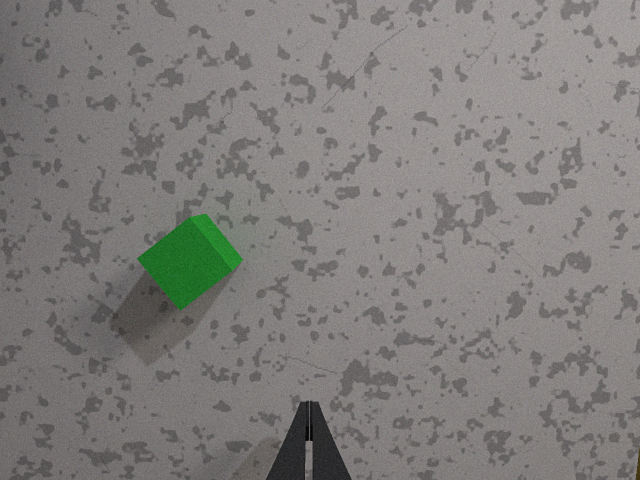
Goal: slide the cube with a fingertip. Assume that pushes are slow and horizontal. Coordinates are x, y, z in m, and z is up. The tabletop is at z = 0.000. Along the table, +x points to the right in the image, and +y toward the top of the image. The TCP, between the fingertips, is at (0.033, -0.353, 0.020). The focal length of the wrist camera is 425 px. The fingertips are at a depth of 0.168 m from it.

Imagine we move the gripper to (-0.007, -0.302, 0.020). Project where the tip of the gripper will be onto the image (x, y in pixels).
(202, 279)

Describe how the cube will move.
It slides along with almost no turn.

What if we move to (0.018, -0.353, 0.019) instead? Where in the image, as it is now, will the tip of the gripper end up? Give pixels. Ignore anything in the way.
(270, 406)

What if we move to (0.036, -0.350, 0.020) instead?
(315, 398)
